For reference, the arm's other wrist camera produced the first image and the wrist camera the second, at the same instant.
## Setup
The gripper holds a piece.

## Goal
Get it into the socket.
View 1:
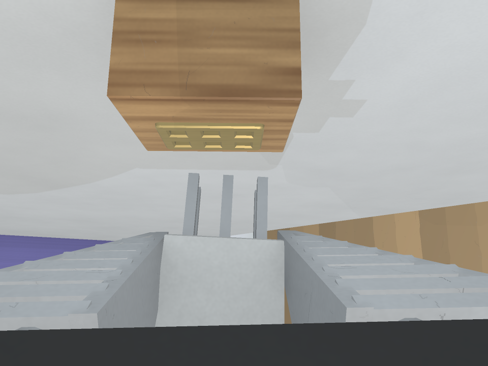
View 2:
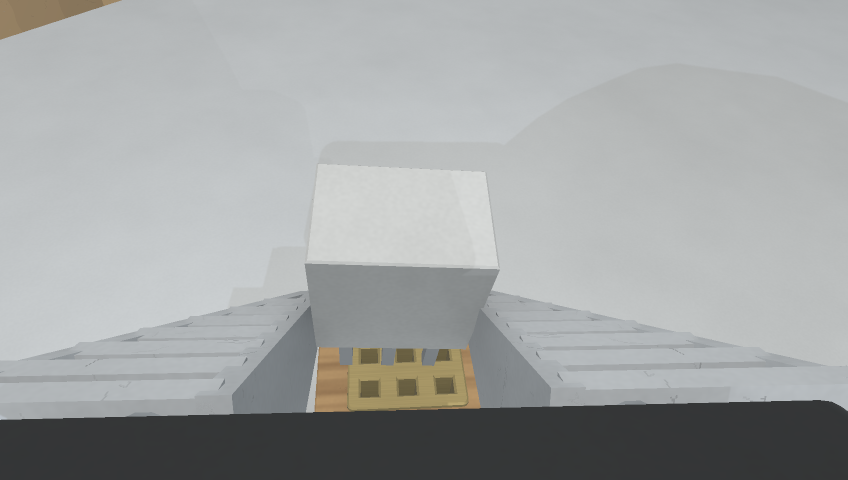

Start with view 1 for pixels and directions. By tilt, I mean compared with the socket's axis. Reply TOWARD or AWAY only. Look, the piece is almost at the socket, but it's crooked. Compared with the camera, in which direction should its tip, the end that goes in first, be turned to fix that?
TOWARD
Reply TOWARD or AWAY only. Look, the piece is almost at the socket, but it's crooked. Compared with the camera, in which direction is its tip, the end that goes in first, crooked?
AWAY
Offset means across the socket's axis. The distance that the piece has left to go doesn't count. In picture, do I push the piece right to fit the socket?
No
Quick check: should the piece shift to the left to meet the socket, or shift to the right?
It should shift to the left.
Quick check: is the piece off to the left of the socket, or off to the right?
It's off to the right.
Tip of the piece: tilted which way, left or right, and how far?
2.4° to the right
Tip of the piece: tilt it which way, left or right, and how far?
2.4° to the left
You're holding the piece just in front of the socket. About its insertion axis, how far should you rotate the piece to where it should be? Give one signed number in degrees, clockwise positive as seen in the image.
-2.1°
